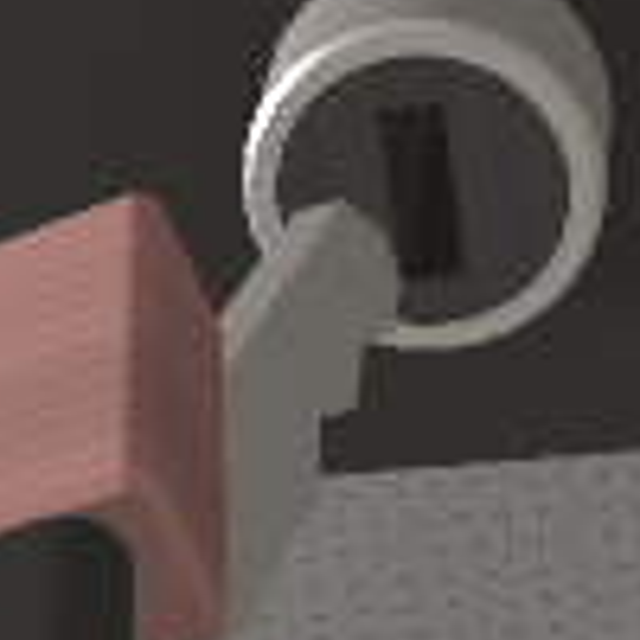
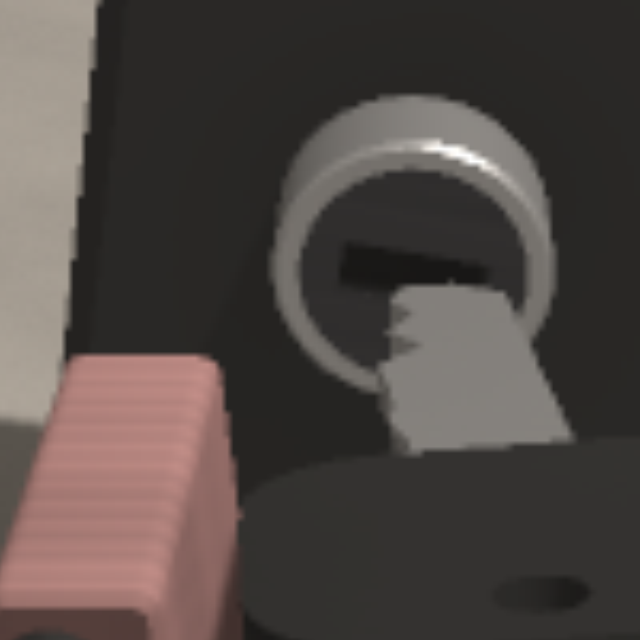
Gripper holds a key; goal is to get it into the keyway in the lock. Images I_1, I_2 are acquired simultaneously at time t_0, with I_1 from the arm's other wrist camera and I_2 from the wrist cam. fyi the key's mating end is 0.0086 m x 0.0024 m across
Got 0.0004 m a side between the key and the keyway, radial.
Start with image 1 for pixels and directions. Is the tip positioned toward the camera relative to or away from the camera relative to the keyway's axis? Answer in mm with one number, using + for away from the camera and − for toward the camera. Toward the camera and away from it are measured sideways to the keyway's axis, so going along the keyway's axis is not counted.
0.0

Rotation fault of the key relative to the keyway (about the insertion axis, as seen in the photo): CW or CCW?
CCW

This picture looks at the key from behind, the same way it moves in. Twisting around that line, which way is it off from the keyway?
Counterclockwise.

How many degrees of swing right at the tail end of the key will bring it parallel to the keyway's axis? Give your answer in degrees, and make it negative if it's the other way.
10.7

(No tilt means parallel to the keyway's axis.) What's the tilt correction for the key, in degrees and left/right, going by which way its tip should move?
10.7° left

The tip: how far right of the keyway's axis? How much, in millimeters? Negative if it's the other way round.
-1.9

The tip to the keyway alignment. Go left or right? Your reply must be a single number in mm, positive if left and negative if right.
-1.9

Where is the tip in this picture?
[368, 262]

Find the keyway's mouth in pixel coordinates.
[422, 194]

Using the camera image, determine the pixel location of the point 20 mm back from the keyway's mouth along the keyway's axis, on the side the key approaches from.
[384, 399]

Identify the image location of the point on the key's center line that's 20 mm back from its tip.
[235, 466]

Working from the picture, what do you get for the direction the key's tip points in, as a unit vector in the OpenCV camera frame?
[0.33, -0.56, 0.76]

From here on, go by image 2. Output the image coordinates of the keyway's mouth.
[414, 276]

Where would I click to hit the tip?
[428, 304]

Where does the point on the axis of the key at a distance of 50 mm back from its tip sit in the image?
[536, 617]

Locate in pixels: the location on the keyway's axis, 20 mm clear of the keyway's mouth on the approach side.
[413, 419]

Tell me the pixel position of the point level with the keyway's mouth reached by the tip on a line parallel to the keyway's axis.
[428, 252]

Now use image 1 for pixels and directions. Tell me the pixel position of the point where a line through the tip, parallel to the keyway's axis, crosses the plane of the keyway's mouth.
[384, 186]

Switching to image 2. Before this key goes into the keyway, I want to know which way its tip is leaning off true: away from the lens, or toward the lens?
Away from the lens

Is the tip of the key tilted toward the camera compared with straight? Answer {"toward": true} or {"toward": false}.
{"toward": false}

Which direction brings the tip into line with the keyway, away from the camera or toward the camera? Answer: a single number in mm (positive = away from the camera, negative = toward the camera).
1.7
